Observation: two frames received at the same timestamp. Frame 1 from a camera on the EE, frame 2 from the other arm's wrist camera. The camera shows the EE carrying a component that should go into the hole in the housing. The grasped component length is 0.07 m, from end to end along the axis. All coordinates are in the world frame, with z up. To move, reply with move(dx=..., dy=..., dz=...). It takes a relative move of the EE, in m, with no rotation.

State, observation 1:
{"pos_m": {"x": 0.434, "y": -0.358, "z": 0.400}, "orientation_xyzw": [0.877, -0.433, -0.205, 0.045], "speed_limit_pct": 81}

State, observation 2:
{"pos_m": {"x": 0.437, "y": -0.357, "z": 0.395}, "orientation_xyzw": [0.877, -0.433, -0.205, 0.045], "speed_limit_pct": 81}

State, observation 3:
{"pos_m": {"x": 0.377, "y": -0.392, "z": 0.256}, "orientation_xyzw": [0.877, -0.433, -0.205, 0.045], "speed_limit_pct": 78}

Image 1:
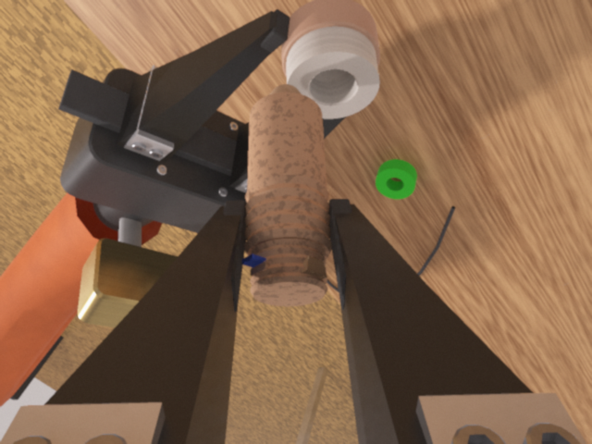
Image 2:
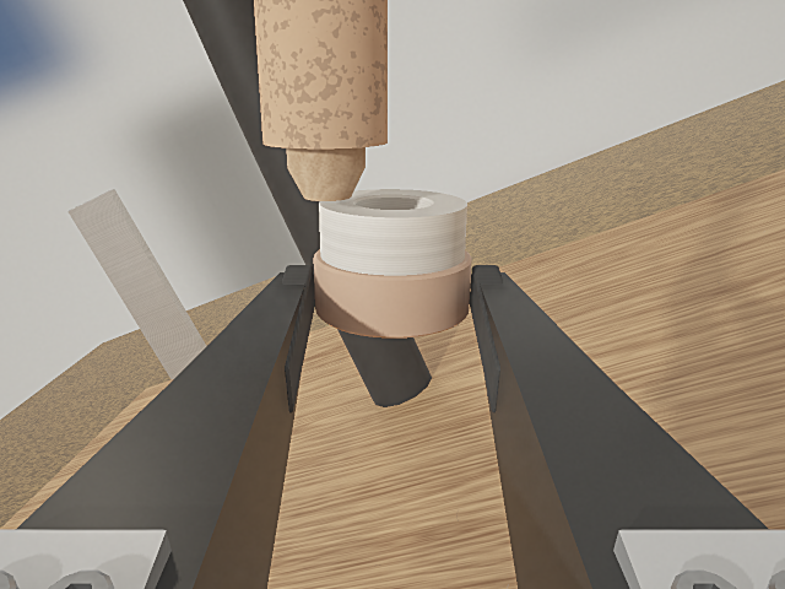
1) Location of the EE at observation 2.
{"x": 0.437, "y": -0.357, "z": 0.395}
